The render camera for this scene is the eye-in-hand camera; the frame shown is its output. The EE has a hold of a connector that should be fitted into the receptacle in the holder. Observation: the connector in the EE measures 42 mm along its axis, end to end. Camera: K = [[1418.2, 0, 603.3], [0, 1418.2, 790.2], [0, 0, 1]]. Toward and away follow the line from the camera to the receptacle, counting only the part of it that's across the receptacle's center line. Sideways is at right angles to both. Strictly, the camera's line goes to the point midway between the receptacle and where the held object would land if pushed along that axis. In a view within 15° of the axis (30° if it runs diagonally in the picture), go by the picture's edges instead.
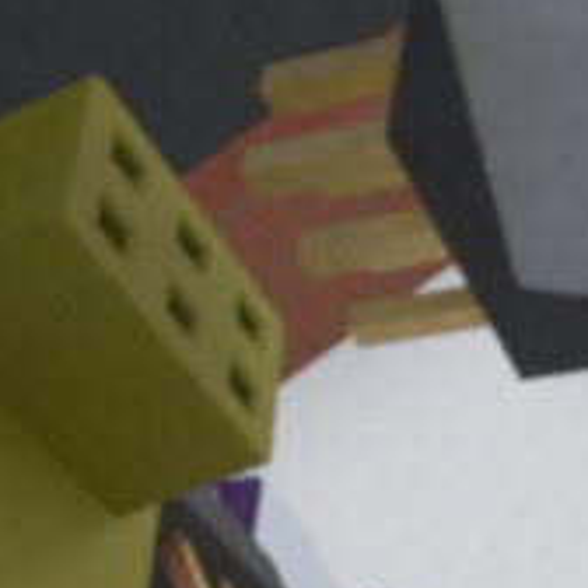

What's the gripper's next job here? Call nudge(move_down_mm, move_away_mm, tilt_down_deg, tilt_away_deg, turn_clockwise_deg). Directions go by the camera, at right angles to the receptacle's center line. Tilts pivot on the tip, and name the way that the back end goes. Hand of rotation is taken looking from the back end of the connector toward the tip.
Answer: nudge(1.0, -2.6, -9, 7, 7)
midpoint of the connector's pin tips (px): (315, 215)
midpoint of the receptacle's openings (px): (188, 278)
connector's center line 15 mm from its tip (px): (434, 191)
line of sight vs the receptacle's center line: 65°
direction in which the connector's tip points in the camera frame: [-0.95, 0.05, 0.31]
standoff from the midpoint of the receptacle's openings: 16.6 mm
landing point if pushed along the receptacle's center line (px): (193, 266)
